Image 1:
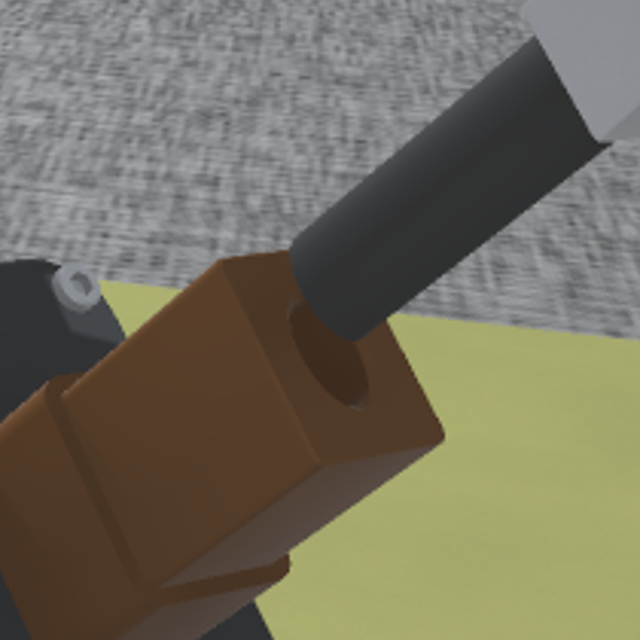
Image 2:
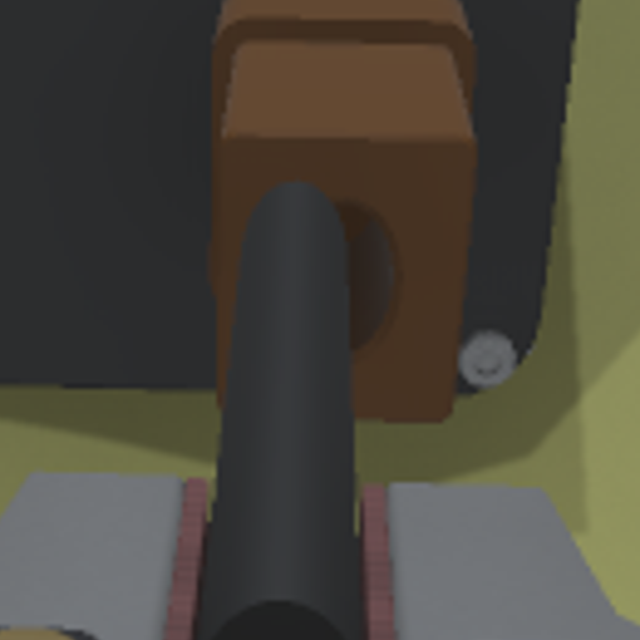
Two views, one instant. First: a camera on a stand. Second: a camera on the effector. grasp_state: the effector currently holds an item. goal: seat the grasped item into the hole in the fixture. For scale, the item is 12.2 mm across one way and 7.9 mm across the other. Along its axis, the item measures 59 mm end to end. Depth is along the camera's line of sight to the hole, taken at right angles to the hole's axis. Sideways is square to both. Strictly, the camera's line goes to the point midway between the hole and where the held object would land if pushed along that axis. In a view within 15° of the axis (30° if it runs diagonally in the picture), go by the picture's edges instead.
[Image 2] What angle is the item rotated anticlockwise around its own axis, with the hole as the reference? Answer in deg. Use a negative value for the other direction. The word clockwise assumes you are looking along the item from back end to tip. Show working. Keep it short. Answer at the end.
Across its tip, its midline runs from [240, 260] to [346, 263]
Matched to the hole, that would run from [240, 260] to [346, 263]
So it's rolled about 0°
Answer: 0
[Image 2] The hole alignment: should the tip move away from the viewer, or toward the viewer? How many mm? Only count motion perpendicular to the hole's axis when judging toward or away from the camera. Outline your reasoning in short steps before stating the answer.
Image 2: tip at [293, 262], hole at [341, 284]
Image 1: tip at [328, 287], hole at [333, 349]
Let g be the gap along the axis, d the offset away from image 2's camera, and s the offset to the right in image 2
s ≈ -3.6 mm
In image 2 it looks -1.8 mm out along the axis: 0.36 g + 0.93 d + 0.03 s = -1.8
In image 1 it looks 3.4 mm out along the axis: 0.79 g - 0.18 d + 0.59 s = 3.4
Solving: g = 6.0 mm, d = -4.2 mm
Answer: 4.2 mm away
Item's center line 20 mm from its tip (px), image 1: [466, 175]
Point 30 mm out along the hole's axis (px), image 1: [542, 186]
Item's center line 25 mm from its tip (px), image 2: [288, 403]
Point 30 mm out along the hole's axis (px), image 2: [346, 455]
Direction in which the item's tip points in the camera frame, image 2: [0.06, -0.54, 0.84]
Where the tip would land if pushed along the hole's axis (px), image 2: [294, 234]
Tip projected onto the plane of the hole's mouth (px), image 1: [289, 318]
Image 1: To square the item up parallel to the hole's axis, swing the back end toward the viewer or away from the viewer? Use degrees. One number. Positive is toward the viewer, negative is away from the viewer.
0
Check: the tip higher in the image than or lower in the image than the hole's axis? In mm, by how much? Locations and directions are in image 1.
5.1 mm higher
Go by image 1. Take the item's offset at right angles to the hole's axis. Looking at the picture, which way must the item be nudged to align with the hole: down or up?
Down
